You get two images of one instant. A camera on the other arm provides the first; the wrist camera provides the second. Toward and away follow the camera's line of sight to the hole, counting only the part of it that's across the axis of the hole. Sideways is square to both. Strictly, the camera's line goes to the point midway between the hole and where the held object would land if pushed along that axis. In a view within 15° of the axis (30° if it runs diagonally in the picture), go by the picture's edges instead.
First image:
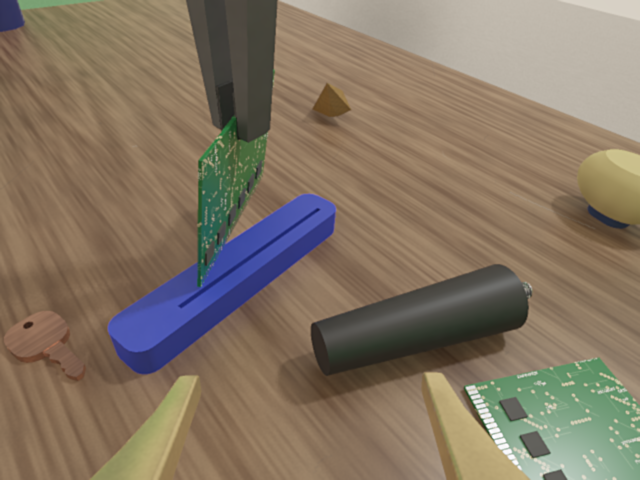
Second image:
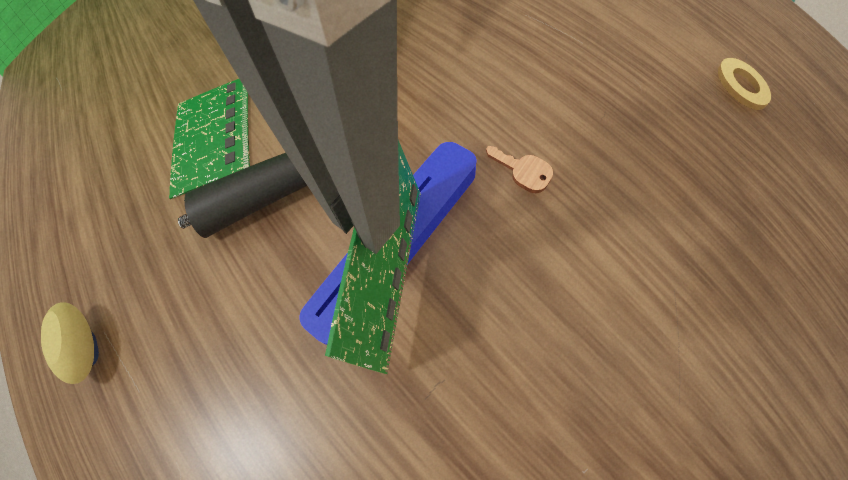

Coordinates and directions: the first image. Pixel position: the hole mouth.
[258, 251]
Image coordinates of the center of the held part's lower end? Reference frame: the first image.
[234, 224]
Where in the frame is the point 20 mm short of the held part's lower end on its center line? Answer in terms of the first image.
[237, 191]
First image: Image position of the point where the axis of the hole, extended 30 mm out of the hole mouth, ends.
[255, 199]
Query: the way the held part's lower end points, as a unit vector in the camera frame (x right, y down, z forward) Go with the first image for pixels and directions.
[-0.18, 0.74, 0.64]
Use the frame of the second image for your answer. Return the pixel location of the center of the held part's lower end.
[403, 278]
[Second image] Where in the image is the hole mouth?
[375, 243]
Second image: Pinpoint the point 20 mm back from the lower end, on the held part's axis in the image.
[392, 264]
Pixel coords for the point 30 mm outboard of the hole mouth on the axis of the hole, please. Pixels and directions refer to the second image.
[363, 216]
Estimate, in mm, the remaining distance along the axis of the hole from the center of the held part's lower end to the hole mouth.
0.6 mm
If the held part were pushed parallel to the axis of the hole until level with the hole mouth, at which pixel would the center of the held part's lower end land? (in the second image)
[403, 279]
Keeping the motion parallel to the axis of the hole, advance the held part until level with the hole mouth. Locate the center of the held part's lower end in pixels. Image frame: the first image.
[234, 224]
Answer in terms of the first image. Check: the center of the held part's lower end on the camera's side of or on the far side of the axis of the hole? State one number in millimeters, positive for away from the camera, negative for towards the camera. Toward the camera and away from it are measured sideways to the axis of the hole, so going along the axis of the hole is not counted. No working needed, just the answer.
21.4
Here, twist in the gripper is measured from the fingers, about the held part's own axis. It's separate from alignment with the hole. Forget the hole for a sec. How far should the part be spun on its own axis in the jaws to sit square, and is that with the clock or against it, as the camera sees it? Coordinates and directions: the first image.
27 degrees with the clock
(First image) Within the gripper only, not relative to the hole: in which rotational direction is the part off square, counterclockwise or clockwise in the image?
Counterclockwise
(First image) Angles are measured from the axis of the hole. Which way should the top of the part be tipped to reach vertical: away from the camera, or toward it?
away
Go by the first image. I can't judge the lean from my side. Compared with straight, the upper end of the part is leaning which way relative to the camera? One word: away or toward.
toward
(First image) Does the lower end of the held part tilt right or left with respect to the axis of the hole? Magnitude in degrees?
7 degrees left
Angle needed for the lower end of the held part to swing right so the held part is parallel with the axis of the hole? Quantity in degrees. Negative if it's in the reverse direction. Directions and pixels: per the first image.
7
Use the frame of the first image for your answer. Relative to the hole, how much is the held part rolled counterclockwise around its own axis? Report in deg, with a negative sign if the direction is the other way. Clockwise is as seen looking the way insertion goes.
27
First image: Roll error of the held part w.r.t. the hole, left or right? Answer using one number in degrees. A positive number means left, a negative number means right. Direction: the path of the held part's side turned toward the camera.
-27
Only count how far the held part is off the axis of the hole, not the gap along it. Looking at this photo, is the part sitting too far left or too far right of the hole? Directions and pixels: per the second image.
It's sitting too far right.
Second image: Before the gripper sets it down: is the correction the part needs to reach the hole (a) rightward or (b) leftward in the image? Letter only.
b
